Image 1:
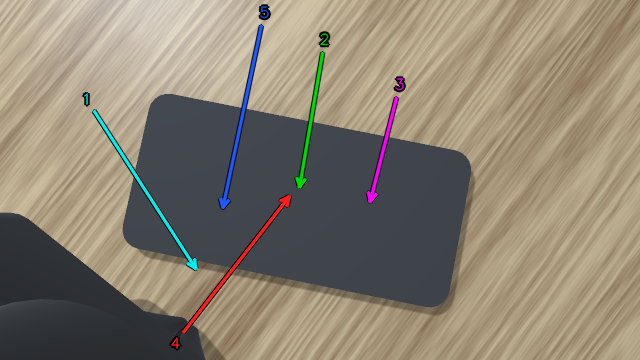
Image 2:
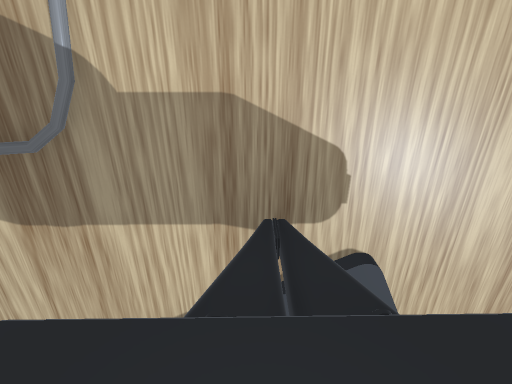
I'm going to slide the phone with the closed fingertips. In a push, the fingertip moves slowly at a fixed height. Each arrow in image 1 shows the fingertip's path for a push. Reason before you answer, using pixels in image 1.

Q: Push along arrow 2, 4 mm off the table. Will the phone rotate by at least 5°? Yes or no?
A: Center of mass: (297, 199)
Path: (322, 53) to (299, 186)
The line of the push goes through the center of mass.
That leaves almost no lever to turn it.
Answer: No
